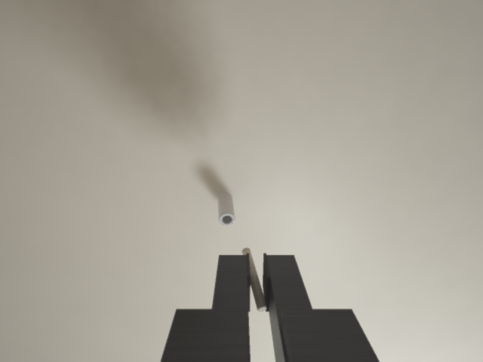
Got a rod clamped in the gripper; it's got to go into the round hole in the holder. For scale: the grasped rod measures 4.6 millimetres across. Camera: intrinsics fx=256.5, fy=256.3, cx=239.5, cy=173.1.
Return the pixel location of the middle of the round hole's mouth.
[227, 219]

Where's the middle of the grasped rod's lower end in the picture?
[245, 250]

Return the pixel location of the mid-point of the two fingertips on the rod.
[255, 269]

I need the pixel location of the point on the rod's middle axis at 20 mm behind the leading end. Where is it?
[254, 282]

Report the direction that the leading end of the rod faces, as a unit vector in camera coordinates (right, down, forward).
[-0.20, -0.54, 0.82]

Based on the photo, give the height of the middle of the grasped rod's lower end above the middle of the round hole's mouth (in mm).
22.0

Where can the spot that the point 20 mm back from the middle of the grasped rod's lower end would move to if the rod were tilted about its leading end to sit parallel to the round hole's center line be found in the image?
[251, 281]

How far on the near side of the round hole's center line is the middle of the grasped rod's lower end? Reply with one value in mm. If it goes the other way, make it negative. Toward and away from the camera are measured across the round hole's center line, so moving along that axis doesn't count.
-4.3

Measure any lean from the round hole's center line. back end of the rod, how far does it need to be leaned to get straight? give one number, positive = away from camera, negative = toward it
-4°

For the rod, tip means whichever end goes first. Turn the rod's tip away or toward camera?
away

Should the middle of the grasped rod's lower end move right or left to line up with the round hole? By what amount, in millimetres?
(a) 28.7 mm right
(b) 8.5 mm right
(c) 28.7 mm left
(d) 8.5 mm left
d

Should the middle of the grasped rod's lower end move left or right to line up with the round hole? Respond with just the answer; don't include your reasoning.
left

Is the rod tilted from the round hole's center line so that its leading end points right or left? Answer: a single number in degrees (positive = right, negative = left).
-5
